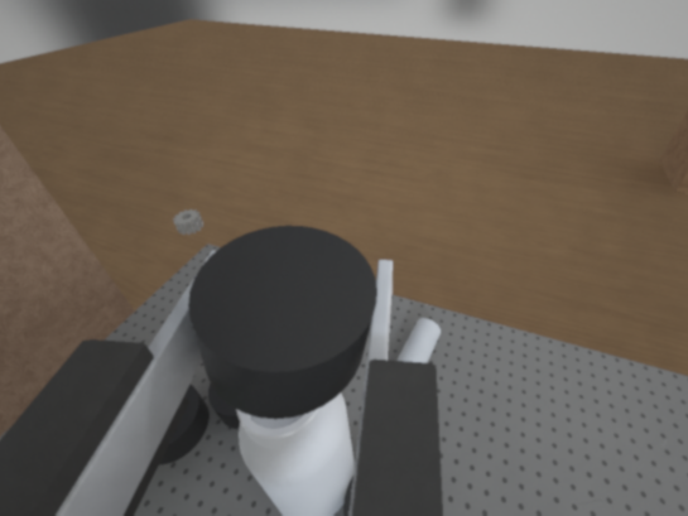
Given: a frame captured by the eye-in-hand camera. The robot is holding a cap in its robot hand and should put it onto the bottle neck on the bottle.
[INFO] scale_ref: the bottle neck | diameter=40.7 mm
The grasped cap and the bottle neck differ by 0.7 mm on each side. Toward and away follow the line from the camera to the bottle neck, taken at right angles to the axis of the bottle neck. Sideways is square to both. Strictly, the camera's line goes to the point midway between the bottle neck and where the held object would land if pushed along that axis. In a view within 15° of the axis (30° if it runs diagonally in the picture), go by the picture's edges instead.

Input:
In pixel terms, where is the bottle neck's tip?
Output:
(282, 389)
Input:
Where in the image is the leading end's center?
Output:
(289, 336)
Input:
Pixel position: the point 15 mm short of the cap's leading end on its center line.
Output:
(289, 306)
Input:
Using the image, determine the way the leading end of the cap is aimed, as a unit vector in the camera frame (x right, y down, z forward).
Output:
[-0.17, 0.77, 0.61]
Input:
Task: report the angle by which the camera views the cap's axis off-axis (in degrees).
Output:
32
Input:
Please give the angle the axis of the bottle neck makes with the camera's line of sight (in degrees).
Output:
28
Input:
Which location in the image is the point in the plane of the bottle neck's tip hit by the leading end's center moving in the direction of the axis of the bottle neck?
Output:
(316, 428)
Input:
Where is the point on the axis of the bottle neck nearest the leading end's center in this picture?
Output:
(245, 292)
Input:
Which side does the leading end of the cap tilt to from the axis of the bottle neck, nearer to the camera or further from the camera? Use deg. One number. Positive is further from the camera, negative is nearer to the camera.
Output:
5
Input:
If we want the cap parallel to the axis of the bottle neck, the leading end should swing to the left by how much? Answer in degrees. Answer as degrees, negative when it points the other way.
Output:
-8
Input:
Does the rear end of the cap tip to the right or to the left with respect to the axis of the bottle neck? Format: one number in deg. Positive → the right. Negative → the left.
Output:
8
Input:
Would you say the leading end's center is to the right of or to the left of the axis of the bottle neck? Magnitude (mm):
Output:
8.1 mm right
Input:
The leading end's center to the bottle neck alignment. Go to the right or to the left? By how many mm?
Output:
8.1 mm left
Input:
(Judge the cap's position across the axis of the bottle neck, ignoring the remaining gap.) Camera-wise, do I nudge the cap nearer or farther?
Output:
farther
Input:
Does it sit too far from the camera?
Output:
No.
